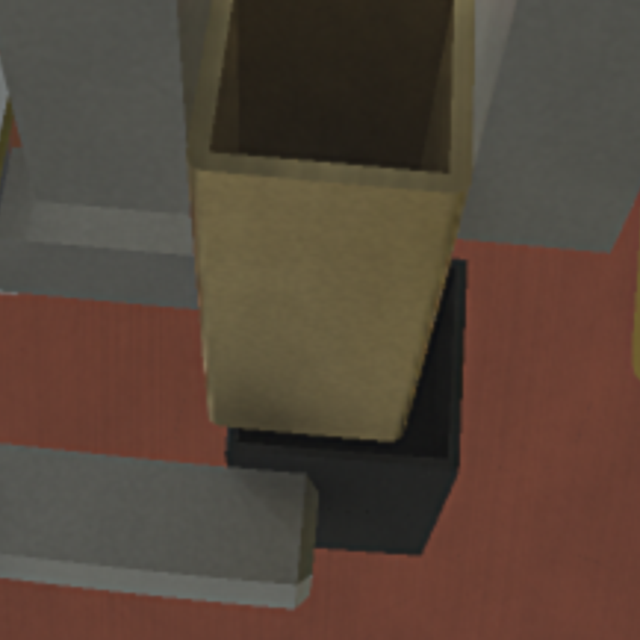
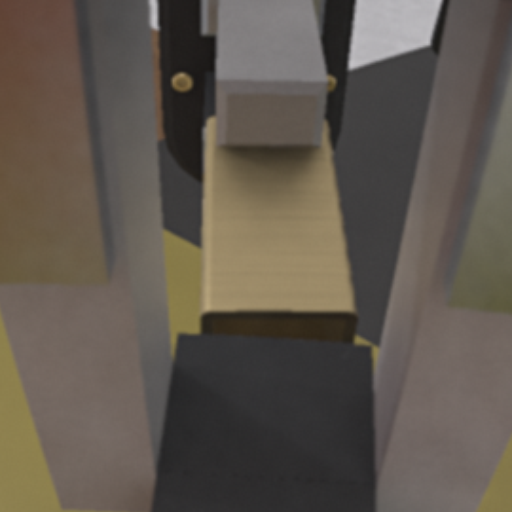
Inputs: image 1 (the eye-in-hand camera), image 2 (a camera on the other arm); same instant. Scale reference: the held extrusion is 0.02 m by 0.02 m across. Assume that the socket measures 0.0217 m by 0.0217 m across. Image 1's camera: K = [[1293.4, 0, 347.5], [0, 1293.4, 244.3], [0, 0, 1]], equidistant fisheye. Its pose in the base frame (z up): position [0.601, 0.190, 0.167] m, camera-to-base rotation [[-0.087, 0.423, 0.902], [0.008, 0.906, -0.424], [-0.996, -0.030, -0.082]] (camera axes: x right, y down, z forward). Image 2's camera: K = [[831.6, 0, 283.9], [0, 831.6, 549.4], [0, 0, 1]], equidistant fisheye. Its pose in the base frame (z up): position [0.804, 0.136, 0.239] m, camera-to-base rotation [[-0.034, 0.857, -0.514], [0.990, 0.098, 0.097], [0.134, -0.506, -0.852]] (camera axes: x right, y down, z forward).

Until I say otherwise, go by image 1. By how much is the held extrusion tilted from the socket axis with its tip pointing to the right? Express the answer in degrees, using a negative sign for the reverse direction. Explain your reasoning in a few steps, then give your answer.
Tip at (313, 344)
30 mm back along its center line: (326, 190)
If it were straight, that would be at (316, 216)
The difference has a component of 8.4 px to the right
At about 12.02 px/mm, that's 8.4 / 12.02 = 0.7 mm
Its rear end leans asin(0.7 / 30) = 1° that way, so its tip points to the left
Answer: -1
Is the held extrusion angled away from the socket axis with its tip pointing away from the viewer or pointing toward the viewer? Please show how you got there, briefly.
If it were straight, the held extrusion would be seen about 21° from end-on
It's seen about 26° from end-on
Its rear end leans 26 - 21 = 5° away from the viewer, so its tip points toward the viewer
Answer: Toward
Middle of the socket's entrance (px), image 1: (350, 352)
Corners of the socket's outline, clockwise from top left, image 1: (258, 251), (456, 267), (447, 458), (237, 442)
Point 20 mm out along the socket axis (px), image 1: (358, 276)
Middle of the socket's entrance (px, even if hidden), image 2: (271, 396)
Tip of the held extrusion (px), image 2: (276, 363)
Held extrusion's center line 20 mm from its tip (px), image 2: (270, 265)
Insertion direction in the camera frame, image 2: [-0.04, 0.88, -0.47]
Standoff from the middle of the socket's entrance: 2.5 mm
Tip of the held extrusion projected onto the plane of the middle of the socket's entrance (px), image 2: (275, 377)
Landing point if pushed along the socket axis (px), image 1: (312, 353)
